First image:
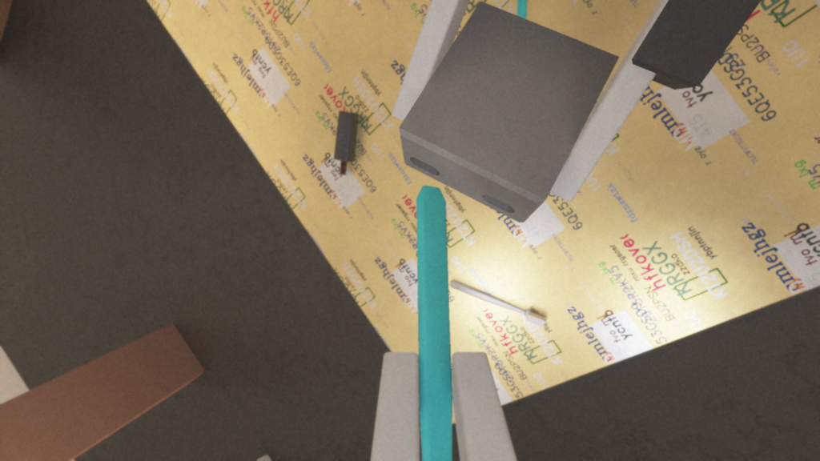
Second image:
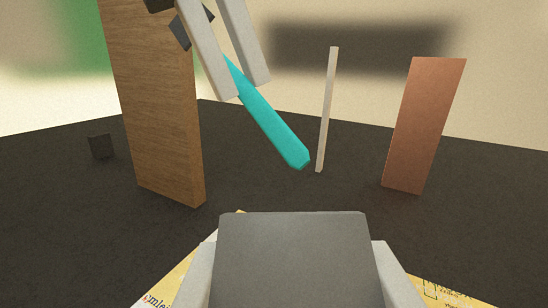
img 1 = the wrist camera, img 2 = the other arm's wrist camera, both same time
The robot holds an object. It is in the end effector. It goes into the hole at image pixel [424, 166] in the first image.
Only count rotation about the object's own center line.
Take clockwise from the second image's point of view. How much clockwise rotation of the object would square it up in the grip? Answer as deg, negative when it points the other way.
30
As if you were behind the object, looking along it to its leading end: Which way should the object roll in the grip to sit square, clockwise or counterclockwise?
counterclockwise
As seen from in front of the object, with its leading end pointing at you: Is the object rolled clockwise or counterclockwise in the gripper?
counterclockwise
